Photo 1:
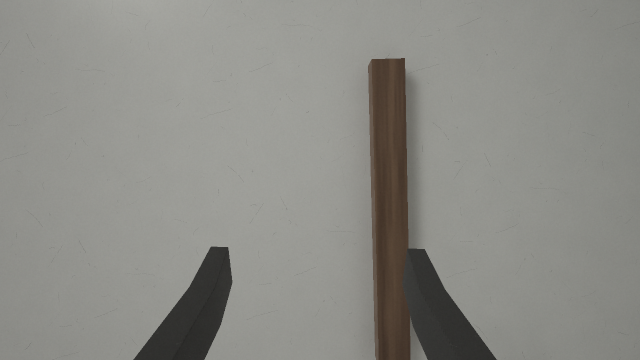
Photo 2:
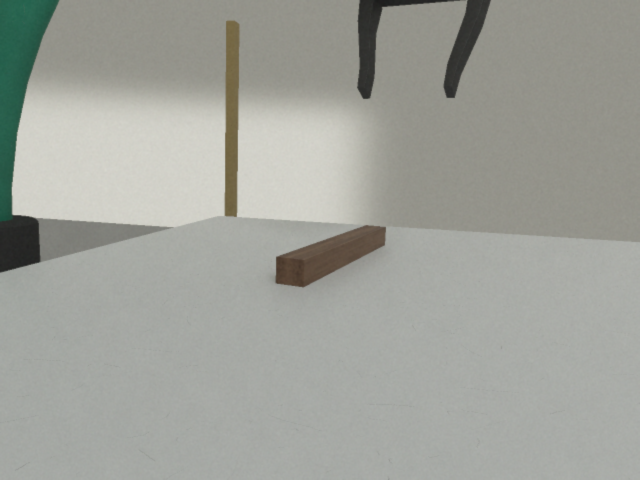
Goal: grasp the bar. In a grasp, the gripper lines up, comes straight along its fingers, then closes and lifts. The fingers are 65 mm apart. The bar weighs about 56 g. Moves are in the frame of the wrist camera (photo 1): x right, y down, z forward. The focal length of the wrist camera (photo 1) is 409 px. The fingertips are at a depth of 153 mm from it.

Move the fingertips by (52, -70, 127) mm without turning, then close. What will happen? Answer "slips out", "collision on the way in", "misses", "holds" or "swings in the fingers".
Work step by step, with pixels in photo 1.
Open fingertips: (347, 123) and (442, 124)
Their height above the table: 14 mm
Way in: clear.
The fingers overlap it by 10 mm from their tips.
Width at the pads: 21 mm
Once gripped, the pads press on it head-on.
Weight: about 56 g
Center of mass: (389, 215)
The pads can hold that.
Answer: holds

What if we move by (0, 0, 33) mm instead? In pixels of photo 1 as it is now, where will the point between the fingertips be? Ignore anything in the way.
(318, 250)

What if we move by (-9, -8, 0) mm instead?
(293, 244)
